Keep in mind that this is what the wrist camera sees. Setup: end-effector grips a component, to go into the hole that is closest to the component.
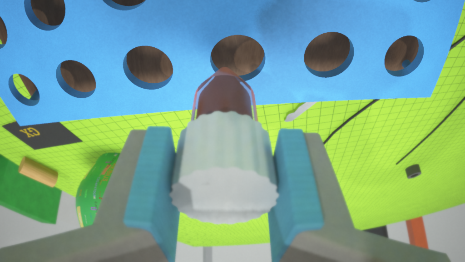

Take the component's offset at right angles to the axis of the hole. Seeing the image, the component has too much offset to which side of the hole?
The left
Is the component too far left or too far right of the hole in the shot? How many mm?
Left, 4.6 mm
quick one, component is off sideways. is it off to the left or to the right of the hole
to the left
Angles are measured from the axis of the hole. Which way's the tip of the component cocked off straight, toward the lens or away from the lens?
Away
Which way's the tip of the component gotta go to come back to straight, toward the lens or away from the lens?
Toward
